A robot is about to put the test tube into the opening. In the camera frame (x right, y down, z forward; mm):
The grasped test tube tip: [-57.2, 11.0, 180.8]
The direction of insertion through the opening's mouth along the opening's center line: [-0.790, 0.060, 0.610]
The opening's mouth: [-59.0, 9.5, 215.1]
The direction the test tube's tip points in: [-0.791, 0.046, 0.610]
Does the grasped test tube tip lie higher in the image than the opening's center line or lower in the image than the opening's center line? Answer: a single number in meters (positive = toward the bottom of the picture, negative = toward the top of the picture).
+0.0029
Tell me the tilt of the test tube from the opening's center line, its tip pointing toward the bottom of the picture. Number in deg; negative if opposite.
-1
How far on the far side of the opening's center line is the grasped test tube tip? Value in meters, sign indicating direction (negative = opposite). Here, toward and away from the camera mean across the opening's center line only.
-0.0260
